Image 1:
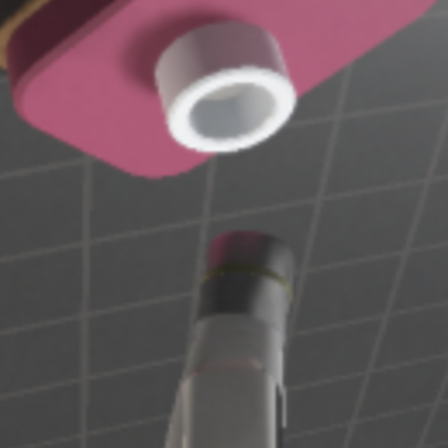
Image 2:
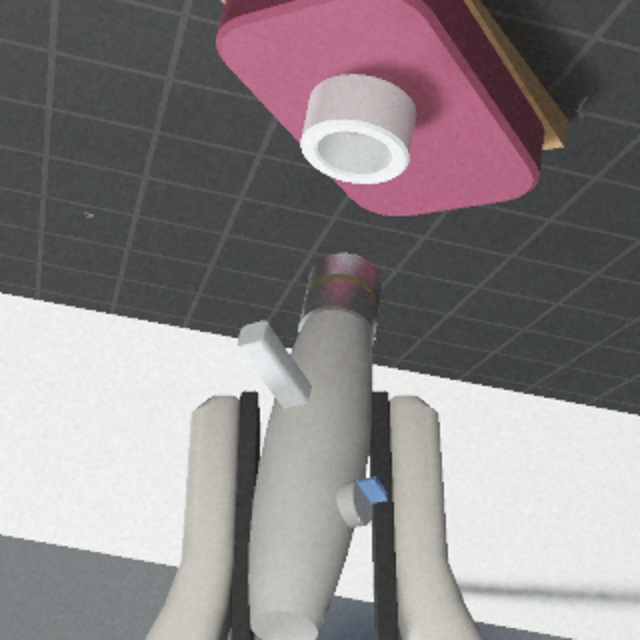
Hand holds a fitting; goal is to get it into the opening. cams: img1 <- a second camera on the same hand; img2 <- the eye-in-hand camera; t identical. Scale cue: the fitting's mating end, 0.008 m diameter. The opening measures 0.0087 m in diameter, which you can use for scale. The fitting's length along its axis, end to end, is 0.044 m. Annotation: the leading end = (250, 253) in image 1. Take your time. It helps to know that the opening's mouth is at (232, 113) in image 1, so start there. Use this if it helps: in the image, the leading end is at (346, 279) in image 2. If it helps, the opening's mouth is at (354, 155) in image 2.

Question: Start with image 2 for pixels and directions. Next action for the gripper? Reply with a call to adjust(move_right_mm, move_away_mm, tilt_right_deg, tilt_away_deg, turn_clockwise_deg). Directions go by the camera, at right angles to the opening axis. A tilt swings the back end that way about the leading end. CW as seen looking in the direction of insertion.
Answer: adjust(-1.6, 2.2, 0, 20, 0)
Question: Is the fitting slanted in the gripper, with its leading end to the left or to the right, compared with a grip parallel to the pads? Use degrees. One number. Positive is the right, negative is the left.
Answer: 8
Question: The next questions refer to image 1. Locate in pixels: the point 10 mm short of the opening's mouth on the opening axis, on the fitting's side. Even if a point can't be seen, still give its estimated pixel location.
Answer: (257, 195)
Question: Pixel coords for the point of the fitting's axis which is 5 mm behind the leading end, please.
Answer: (244, 301)
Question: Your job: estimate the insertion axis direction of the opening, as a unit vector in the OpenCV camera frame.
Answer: [-0.23, -0.88, 0.41]
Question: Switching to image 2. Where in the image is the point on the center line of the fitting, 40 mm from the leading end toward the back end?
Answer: (291, 590)
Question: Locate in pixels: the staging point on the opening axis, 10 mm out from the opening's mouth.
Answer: (340, 230)
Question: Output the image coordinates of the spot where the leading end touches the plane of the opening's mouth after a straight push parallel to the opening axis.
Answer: (370, 147)
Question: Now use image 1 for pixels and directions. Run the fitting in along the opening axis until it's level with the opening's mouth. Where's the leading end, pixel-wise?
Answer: (209, 108)
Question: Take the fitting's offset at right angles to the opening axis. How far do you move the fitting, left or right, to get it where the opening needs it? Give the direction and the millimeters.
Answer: 2.0 mm right
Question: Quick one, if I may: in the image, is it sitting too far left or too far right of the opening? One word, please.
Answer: left
